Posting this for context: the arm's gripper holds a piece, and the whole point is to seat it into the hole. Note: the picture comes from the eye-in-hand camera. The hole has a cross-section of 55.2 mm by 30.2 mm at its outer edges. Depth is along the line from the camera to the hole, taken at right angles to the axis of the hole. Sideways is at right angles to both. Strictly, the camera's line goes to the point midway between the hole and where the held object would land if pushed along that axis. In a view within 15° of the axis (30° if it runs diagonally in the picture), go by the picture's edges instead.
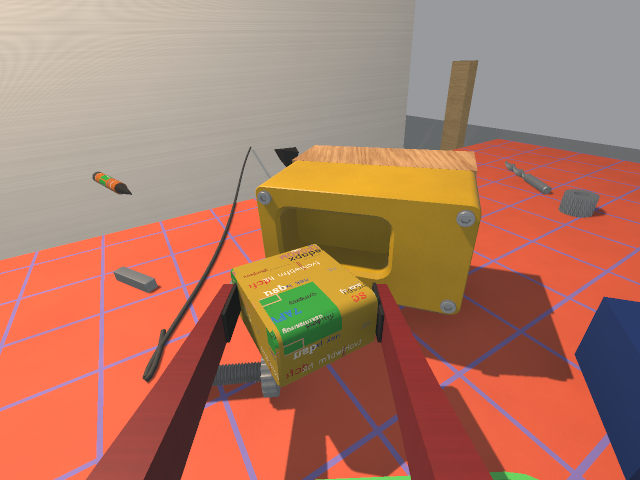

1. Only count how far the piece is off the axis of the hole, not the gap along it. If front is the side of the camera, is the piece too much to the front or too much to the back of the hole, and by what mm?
Too much to the back, 8 mm.
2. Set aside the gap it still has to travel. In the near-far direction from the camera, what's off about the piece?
It's too far from the camera.
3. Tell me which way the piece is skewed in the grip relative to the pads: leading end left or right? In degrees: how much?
Right, 59 deg
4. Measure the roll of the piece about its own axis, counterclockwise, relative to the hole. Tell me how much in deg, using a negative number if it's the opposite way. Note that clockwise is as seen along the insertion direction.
0
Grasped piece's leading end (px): (341,288)
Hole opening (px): (331,243)
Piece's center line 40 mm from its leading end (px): (258,320)
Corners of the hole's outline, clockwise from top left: (276,208), (390,221), (386,278), (283,260)
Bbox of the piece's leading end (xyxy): [314, 242, 378, 342]
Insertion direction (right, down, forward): [0.35, -0.48, 0.81]
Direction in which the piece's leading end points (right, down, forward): [0.86, -0.25, 0.44]
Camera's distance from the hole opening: 15.4 cm
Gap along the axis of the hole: 1.6 cm
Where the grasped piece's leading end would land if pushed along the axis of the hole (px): (351,268)
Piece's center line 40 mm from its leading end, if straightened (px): (309,355)
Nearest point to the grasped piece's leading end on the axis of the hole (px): (319,260)
